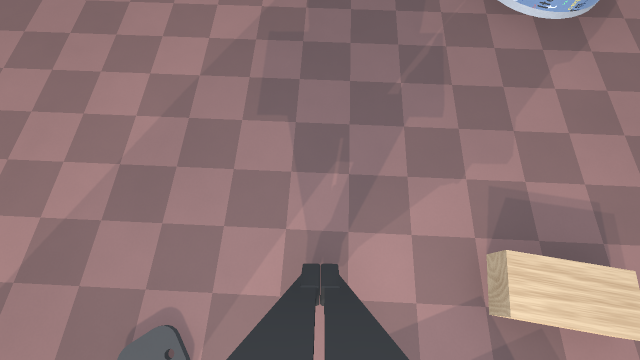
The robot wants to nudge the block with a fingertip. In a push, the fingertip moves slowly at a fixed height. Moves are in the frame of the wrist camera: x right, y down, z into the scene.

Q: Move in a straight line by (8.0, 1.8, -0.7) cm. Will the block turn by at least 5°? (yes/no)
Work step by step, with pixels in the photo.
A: The push goes from (320, 272) to (514, 319).
In the photo, it goes mostly right.
The center of mass is at (559, 293).
The push's line passes below the center of mass.
Pushing right, below the center of mass, turns it counterclockwise.
Answer: yes

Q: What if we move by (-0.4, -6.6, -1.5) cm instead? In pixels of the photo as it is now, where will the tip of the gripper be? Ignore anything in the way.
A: (310, 115)
